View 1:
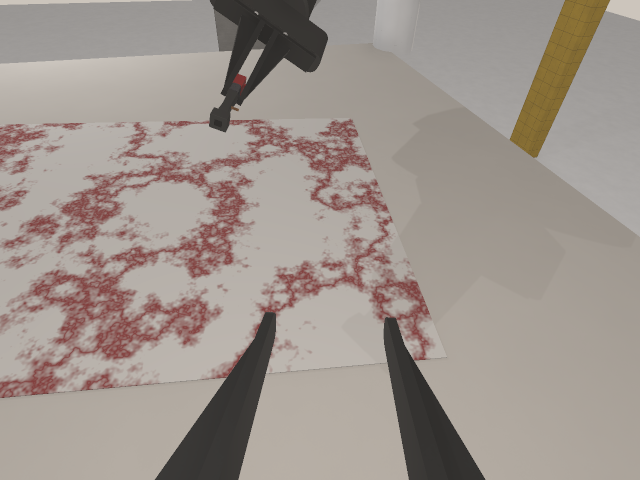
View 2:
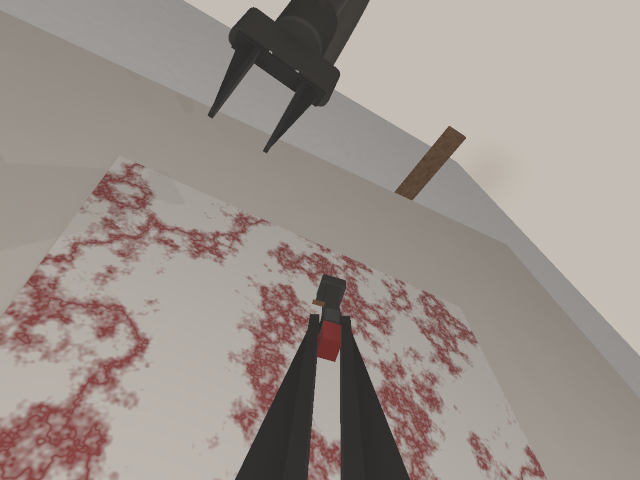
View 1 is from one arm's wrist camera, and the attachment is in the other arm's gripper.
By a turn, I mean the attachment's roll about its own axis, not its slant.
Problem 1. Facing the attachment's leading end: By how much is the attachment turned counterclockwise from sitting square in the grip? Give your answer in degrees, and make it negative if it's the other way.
15
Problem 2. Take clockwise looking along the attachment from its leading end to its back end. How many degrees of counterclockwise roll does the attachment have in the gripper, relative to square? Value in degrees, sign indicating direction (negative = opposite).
15
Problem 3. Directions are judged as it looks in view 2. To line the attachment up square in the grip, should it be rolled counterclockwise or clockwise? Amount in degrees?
counterclockwise, 15 degrees
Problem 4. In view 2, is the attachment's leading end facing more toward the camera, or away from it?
away
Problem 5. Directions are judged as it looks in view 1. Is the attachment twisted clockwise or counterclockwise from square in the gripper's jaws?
counterclockwise
